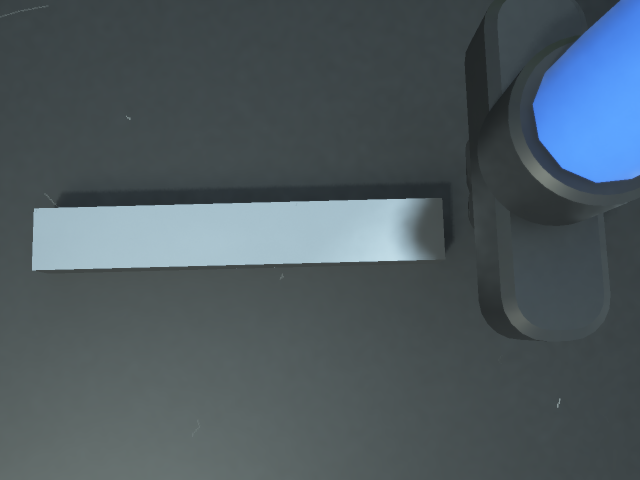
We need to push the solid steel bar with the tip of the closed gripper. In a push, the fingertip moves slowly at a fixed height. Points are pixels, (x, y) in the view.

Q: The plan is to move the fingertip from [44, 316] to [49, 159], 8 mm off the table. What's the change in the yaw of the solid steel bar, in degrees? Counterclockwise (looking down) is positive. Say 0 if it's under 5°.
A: -28
